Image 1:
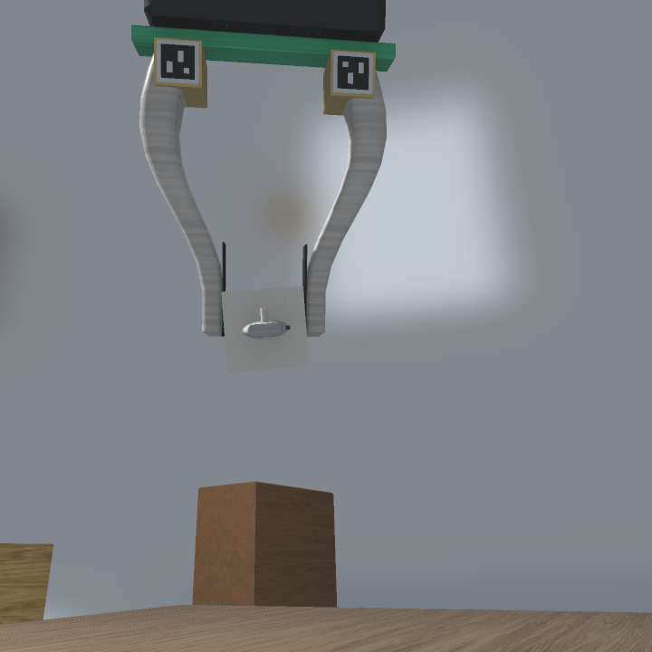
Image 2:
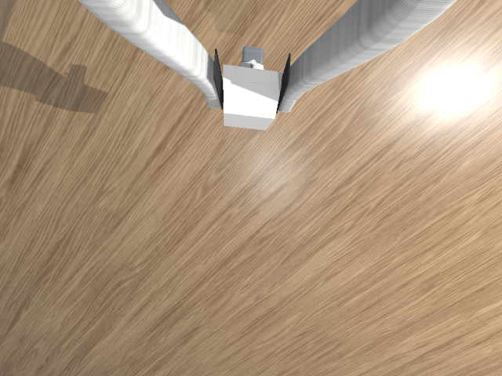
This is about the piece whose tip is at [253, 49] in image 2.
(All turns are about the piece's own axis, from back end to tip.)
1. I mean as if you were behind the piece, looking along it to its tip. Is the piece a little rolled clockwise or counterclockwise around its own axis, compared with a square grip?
clockwise

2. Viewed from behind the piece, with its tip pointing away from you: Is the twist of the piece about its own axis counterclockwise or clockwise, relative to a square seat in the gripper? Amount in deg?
5° clockwise

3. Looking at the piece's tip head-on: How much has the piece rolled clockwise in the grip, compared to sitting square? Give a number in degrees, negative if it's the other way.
-5
